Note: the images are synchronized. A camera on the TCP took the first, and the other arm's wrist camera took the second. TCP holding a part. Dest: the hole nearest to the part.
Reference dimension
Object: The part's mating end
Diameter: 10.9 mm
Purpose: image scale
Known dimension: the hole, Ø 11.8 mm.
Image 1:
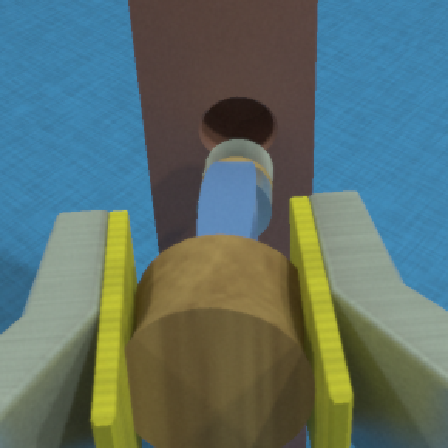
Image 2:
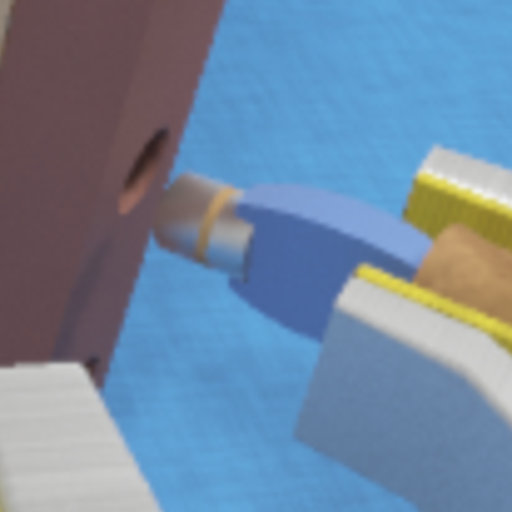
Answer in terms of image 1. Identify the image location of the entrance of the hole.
[238, 129]
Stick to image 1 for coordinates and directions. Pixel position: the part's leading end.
[239, 167]
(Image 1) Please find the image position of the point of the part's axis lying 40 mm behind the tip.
[220, 335]
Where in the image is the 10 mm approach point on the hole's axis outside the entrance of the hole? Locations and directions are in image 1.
[239, 169]
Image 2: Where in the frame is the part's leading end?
[174, 209]
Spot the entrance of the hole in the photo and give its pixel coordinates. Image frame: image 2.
[143, 170]
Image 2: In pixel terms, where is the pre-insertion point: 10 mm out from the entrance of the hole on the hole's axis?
[211, 205]
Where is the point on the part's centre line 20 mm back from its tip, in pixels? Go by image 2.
[313, 262]
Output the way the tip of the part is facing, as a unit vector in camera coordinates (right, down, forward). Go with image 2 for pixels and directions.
[-0.78, -0.31, 0.55]
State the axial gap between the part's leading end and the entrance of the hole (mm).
5 mm
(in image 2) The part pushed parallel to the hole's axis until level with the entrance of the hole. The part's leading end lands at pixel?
[137, 190]
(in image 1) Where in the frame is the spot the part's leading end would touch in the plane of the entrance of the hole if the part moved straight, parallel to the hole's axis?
[238, 146]
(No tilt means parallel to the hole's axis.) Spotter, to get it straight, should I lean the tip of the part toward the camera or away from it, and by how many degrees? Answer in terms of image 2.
Toward the camera, 10.5°
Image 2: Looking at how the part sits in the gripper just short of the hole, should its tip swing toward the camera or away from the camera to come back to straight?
Its tip should swing 10.5° toward the camera.
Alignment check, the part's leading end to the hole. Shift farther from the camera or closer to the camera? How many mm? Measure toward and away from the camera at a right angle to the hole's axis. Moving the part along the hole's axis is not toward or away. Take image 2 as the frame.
closer, 2 mm
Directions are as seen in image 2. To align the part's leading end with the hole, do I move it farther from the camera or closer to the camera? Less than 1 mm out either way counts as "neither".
closer
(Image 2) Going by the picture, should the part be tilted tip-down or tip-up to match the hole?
tip-up
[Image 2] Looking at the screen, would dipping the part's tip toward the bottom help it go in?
No
